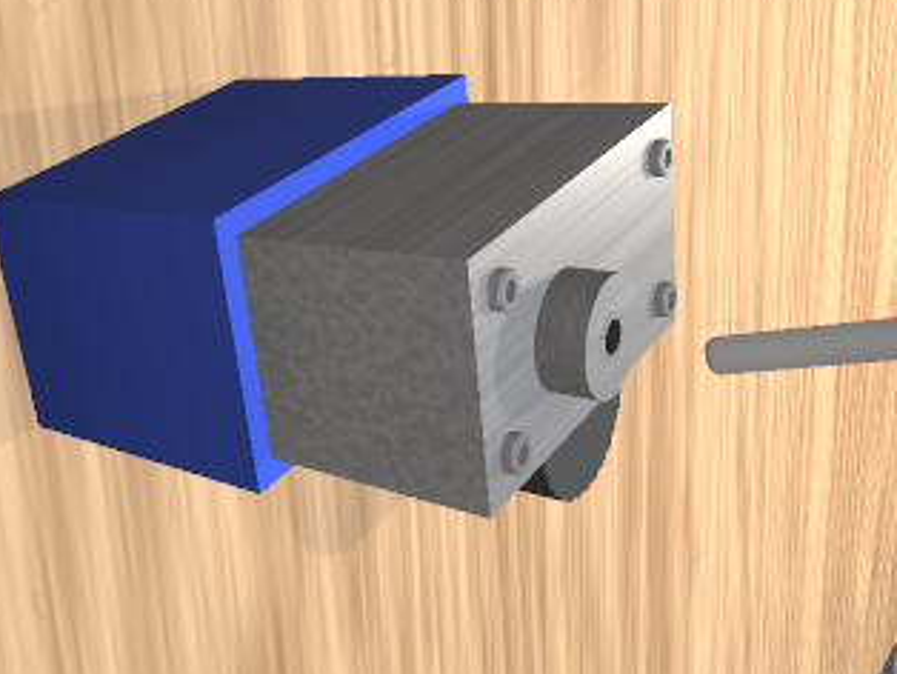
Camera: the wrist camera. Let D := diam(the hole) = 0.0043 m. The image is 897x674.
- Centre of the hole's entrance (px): [612, 337]
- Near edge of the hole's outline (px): [605, 335]
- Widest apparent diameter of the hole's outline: 38 px
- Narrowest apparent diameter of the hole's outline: 15 px
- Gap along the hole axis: 10.2 mm
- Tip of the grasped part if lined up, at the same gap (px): [716, 351]
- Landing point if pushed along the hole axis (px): [605, 341]
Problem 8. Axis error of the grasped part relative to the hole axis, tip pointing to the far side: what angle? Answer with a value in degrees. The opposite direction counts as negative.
-2
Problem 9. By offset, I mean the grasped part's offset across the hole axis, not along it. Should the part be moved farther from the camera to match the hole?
Yes
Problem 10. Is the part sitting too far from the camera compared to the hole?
No
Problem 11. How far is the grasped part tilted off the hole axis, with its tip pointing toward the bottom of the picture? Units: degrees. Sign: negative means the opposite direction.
16
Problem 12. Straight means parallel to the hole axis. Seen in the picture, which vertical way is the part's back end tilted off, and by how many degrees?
Up, 16°
